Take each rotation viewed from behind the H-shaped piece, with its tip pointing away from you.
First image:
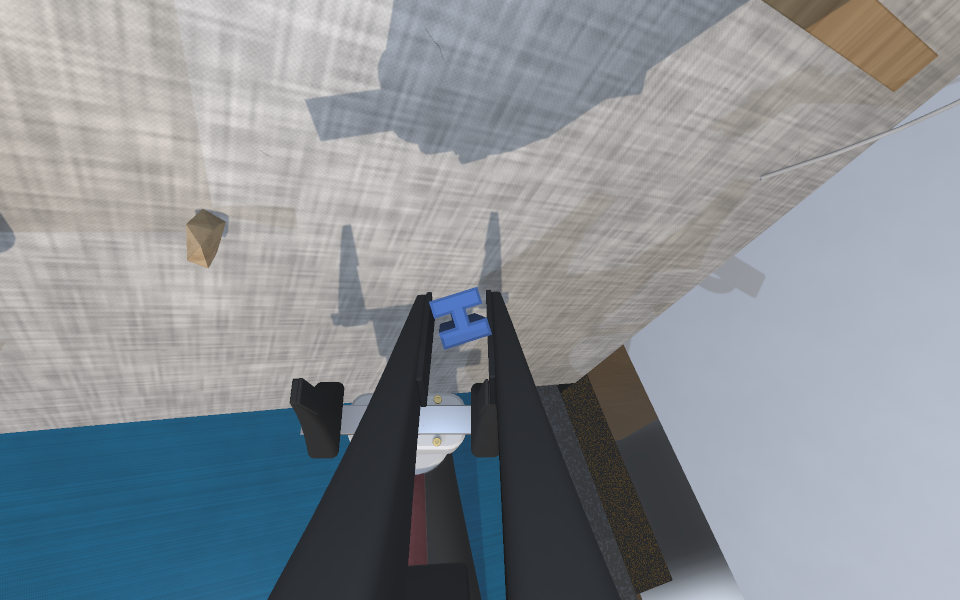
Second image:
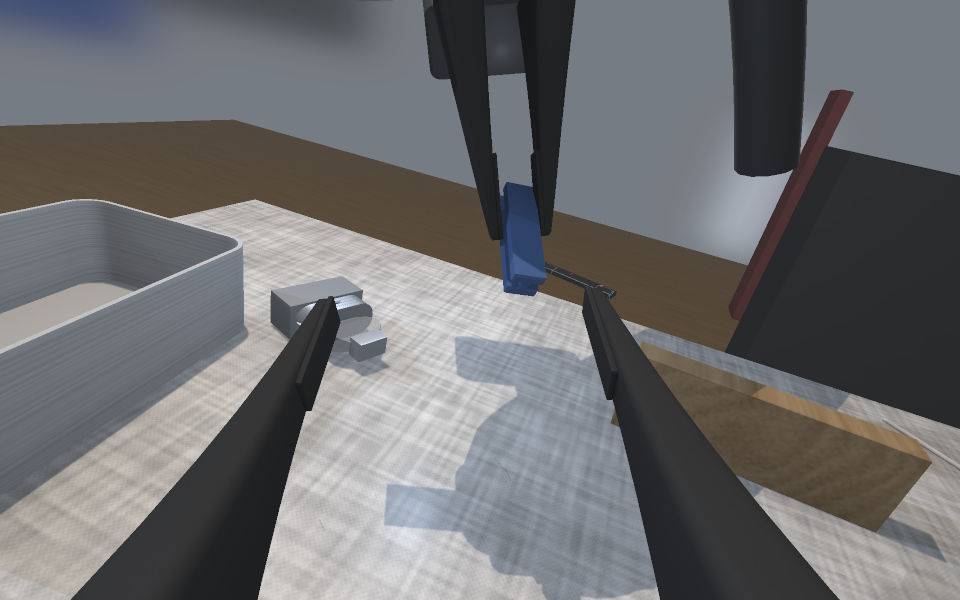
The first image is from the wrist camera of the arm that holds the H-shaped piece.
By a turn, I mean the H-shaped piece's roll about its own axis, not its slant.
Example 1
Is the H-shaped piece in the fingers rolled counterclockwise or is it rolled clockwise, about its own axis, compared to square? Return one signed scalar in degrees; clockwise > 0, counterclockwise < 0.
-15
